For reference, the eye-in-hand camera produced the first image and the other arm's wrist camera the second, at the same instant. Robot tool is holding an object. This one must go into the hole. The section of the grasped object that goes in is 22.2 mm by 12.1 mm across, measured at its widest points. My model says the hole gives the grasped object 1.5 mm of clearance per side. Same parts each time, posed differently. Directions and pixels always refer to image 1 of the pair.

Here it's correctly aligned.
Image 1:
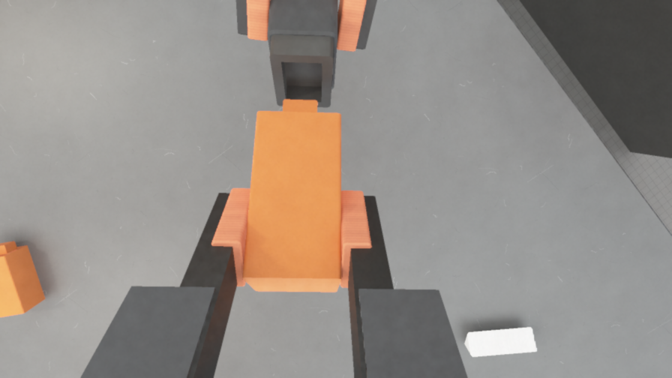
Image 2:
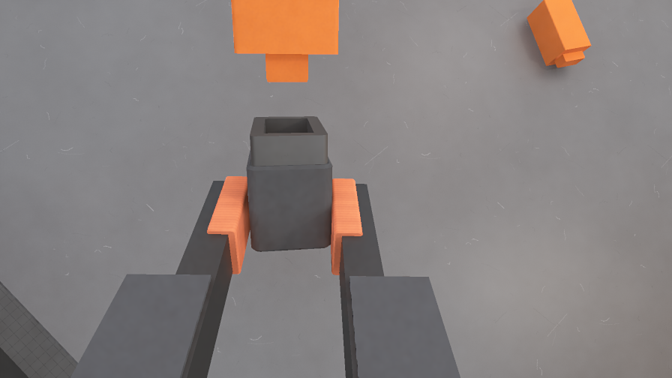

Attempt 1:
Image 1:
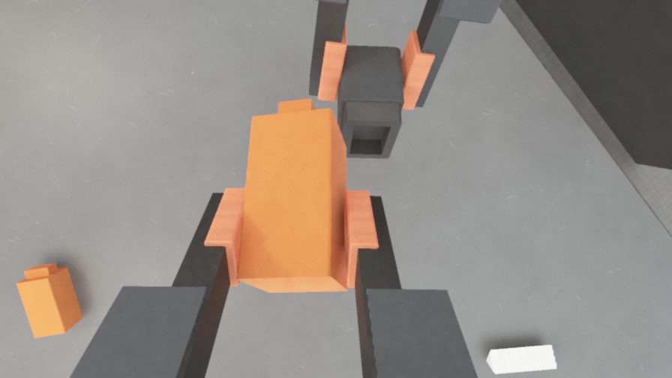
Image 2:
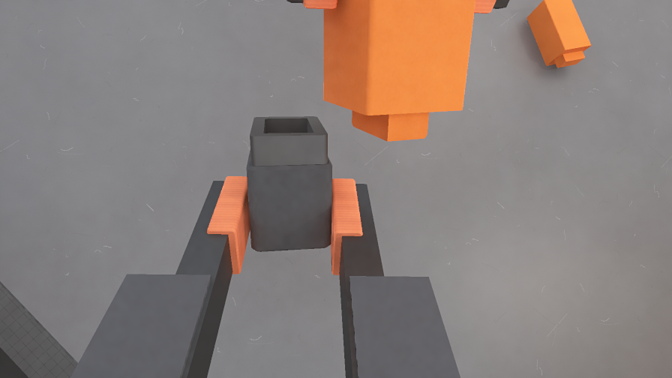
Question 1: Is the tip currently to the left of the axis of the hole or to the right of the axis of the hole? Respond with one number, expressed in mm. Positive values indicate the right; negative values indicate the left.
-26.5
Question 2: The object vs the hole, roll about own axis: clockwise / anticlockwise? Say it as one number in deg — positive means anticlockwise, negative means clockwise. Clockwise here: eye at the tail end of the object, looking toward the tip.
+14
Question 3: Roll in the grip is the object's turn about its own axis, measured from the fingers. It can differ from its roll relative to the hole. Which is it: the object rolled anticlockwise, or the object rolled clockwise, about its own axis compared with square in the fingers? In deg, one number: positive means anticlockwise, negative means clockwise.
+14
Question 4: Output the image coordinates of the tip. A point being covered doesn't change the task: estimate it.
[303, 116]

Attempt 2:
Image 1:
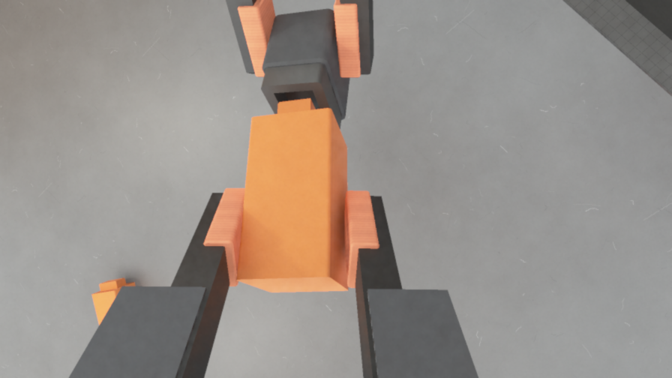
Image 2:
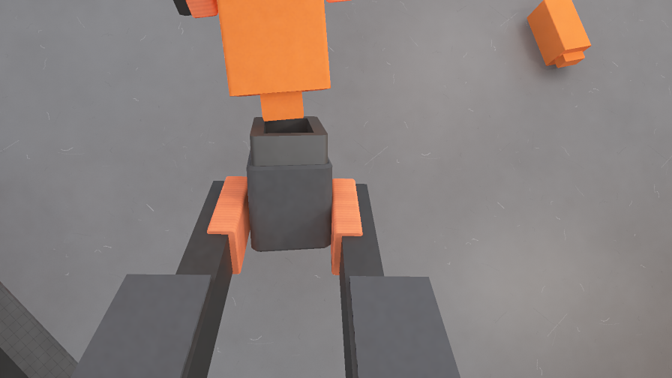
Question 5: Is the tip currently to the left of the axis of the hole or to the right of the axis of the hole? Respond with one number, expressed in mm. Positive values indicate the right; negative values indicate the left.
+0.3
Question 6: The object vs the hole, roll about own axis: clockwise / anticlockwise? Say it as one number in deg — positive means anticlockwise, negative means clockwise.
-1
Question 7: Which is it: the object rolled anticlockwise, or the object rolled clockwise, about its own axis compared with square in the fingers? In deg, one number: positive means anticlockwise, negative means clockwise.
+15
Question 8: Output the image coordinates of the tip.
[303, 115]

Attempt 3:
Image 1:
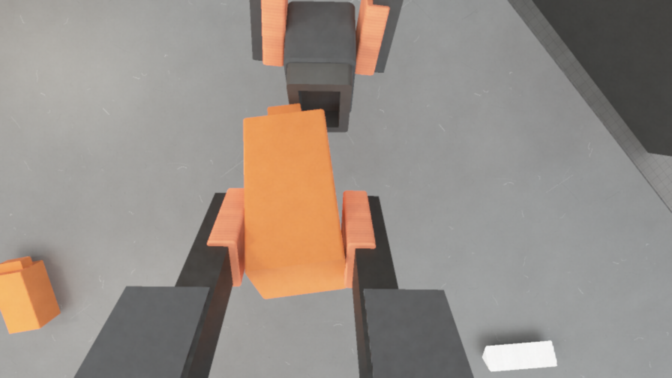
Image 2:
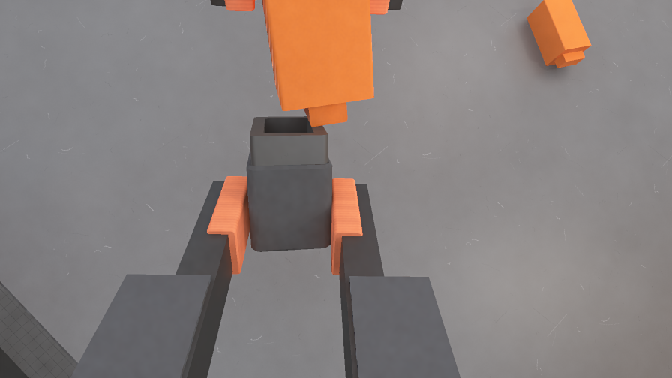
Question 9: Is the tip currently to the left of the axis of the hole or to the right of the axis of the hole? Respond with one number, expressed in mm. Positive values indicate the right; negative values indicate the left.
-12.1
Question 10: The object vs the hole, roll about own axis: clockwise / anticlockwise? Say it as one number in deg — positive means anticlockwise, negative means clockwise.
+3
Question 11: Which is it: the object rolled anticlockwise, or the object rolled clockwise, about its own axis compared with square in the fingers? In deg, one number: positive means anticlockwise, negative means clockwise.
+5
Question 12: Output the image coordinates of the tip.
[287, 123]
